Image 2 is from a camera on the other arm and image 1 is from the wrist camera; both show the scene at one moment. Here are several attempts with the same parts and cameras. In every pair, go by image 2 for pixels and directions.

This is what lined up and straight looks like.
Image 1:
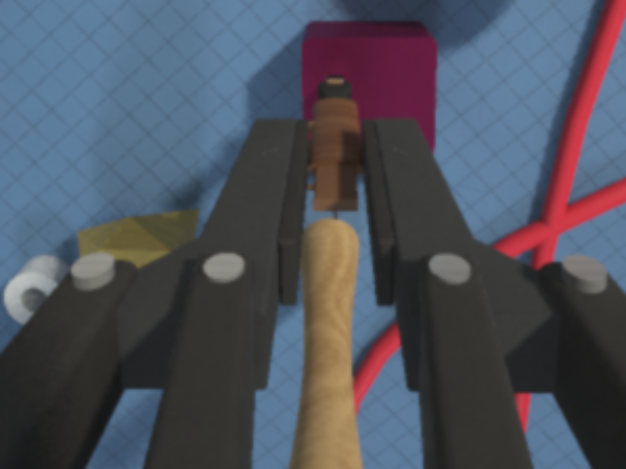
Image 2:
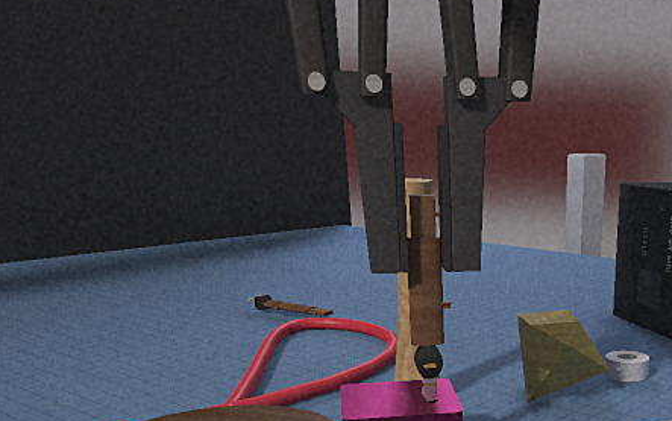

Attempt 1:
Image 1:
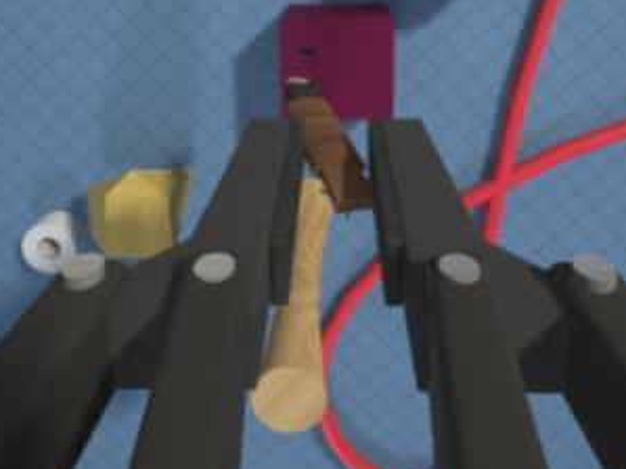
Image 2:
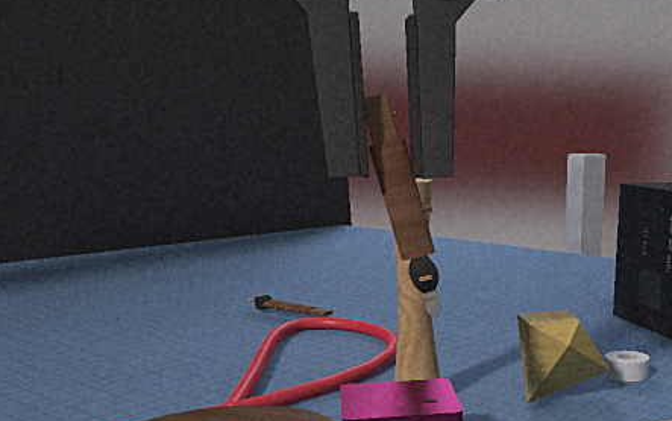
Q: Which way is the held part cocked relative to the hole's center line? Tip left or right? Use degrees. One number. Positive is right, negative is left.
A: 13.6

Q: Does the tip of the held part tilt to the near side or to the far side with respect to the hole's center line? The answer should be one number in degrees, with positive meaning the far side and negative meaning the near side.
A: 0.8

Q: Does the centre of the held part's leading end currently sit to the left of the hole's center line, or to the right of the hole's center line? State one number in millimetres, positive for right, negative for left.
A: 3

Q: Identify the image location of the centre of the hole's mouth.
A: [430, 401]

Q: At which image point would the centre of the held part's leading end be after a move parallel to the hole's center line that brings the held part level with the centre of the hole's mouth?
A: [438, 400]

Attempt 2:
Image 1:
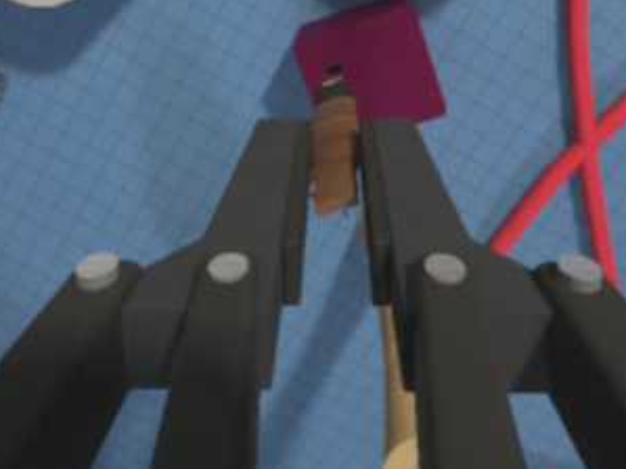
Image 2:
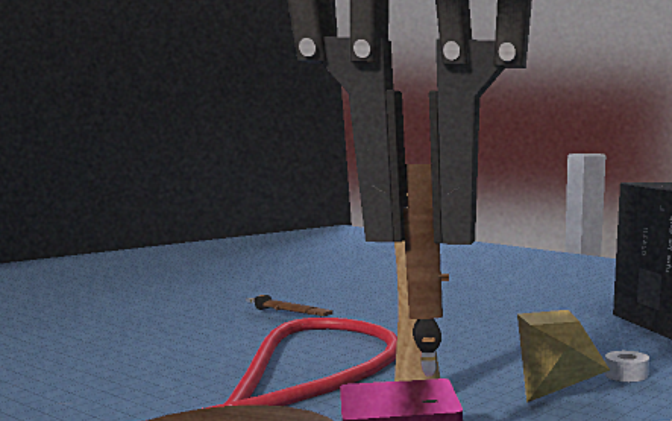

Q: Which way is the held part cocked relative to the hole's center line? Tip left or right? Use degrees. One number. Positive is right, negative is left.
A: 0.6

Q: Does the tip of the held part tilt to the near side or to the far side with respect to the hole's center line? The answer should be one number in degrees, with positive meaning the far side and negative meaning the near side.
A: 0.2

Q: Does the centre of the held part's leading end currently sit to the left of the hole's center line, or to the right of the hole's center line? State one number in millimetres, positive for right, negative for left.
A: 0

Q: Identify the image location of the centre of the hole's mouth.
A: [430, 401]

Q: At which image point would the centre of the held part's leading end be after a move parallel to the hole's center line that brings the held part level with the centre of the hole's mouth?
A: [430, 401]

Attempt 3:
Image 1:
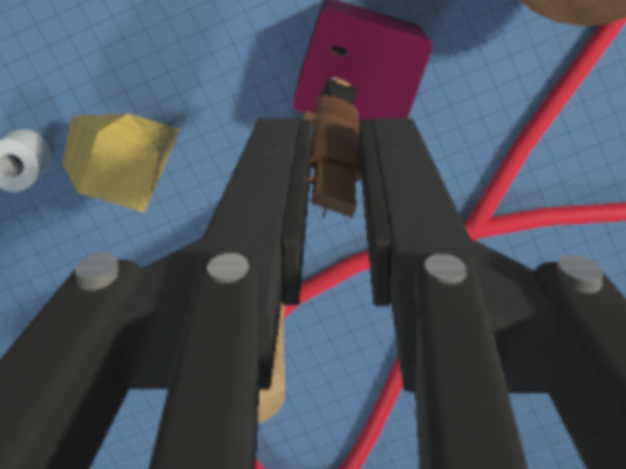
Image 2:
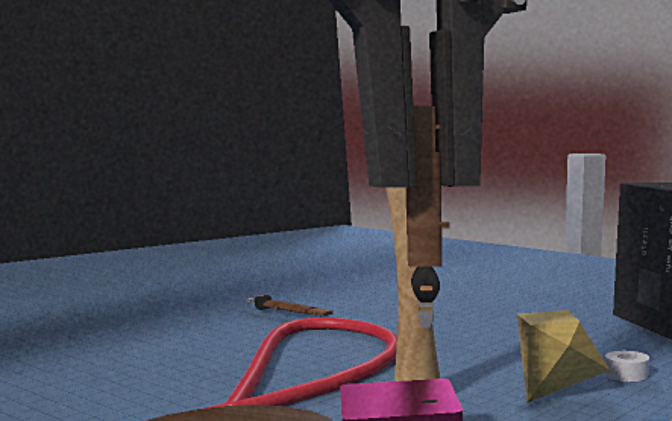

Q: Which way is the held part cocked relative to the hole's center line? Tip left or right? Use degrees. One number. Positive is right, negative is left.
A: -1.1

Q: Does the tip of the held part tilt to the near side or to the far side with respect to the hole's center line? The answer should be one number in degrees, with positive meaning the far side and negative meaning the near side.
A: -0.2

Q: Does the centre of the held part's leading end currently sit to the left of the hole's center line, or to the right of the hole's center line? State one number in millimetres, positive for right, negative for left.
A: 0

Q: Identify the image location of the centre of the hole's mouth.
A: [430, 401]

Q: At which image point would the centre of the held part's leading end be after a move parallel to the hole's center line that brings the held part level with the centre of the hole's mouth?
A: [429, 399]
